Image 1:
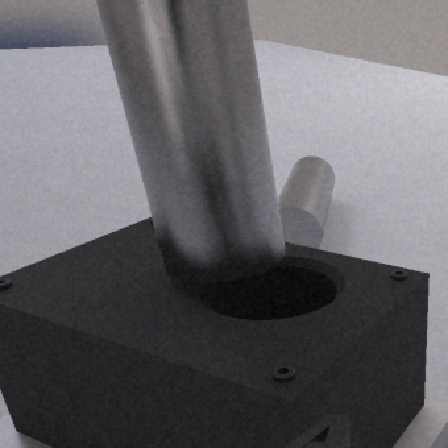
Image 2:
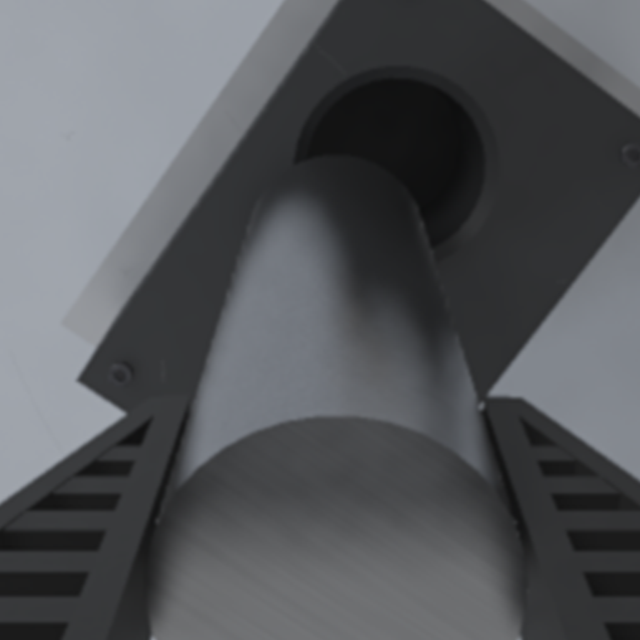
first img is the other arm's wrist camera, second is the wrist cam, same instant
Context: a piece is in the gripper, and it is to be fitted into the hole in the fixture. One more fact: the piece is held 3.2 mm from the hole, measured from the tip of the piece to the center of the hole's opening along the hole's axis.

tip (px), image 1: (226, 258)
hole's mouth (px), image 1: (273, 284)
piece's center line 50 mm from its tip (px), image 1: (180, 30)
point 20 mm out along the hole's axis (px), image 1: (265, 202)
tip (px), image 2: (336, 242)
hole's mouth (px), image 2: (396, 170)
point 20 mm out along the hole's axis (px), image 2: (407, 190)
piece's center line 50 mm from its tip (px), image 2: (336, 359)
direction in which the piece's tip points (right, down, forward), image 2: [0.00, -0.25, 0.97]
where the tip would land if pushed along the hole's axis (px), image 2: (335, 238)
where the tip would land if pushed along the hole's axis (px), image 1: (228, 269)
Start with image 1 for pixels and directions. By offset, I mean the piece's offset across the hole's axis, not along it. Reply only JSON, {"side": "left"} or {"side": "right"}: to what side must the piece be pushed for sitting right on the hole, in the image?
{"side": "right"}
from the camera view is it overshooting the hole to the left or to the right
to the left
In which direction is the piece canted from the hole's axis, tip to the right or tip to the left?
right
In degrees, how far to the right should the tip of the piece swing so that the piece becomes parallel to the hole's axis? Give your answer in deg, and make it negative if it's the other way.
-3.3
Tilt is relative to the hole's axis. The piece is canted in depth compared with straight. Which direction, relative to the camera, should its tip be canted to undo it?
Away from the camera
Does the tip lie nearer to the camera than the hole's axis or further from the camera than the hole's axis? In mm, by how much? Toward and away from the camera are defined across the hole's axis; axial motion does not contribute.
further, 10.9 mm
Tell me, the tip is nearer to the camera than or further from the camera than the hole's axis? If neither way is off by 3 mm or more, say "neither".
further
